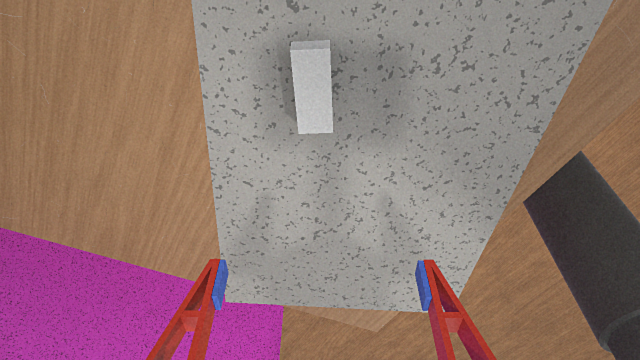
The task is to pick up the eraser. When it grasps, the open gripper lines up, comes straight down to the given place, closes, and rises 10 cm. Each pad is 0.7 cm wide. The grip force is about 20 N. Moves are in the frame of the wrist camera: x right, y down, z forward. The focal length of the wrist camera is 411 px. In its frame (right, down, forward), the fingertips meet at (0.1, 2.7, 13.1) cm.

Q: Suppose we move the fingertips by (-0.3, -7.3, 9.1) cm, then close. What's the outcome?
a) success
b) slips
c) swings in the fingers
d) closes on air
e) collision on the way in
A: d
